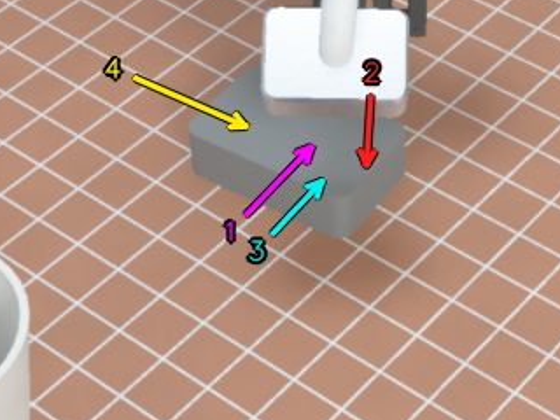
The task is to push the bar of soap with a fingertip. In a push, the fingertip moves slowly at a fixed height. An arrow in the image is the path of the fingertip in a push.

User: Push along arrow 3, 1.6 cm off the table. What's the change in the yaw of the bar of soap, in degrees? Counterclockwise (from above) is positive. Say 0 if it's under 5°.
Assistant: 20
